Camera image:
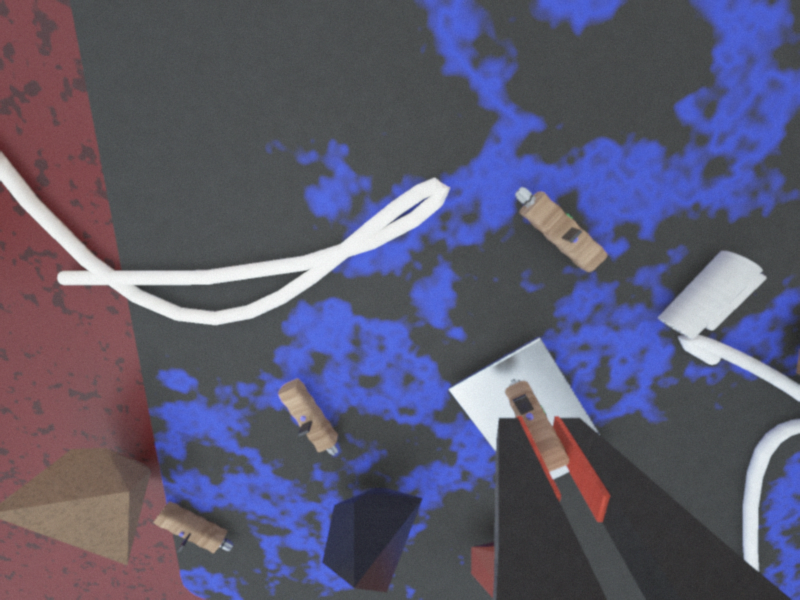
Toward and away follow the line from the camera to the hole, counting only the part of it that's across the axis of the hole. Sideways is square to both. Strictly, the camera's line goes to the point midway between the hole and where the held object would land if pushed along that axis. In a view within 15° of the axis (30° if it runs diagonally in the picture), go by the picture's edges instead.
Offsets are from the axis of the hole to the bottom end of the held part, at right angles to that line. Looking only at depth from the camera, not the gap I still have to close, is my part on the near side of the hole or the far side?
It's on the near side.
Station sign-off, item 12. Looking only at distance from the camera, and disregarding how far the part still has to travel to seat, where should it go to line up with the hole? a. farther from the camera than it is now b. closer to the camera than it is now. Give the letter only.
a
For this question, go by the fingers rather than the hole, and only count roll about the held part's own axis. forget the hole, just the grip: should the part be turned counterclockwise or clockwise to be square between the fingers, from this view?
clockwise
